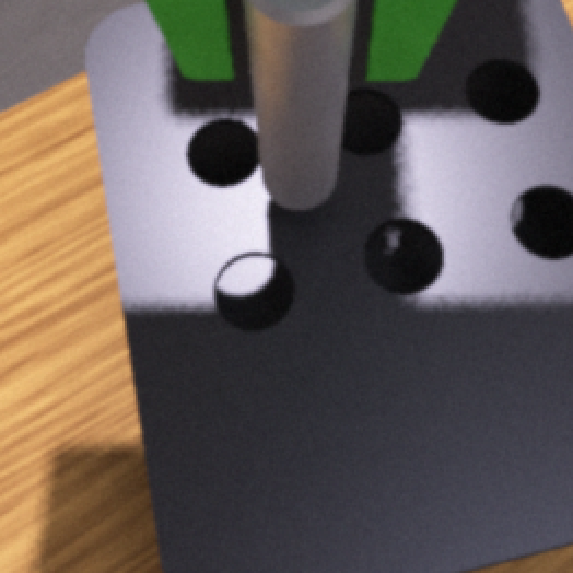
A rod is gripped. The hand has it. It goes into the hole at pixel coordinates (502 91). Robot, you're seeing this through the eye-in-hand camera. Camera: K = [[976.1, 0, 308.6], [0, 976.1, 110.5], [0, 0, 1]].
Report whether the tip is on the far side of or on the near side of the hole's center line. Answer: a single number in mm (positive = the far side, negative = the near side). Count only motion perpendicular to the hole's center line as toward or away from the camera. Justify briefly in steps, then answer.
Tip at [299, 176], hole at [502, 91]
Gap along the axis ≈ 7.9 mm
Pushed straight in, it lands at [300, 193]
Its miss has a component of 134.9 px to the near side
Scale that way ≈ 5.13 px/mm
Offset = 134.9 / 5.13 = 26.3 mm
Final answer: -26.3
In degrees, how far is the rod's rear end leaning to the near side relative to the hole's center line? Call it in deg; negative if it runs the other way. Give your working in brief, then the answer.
Tip at [299, 176]
50 mm back along its center line: [300, 38]
If it were straight, that would be at [288, 16]
The difference has a component of 20.3 px to the near side
At about 7.3 px/mm, that's 20.3 / 7.3 = 2.8 mm
Its rear end leans asin(2.8 / 50) = 3° that way, so its tip points to the far side
Final answer: 3
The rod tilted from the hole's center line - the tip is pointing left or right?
Left
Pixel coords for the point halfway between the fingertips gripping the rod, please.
[299, 69]
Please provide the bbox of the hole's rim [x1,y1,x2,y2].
[465, 58, 539, 124]
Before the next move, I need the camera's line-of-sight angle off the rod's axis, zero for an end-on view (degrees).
19
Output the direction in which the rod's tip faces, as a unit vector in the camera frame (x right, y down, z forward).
[-0.01, 0.39, 0.92]
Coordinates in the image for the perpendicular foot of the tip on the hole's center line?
[509, 70]
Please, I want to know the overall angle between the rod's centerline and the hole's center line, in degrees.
4
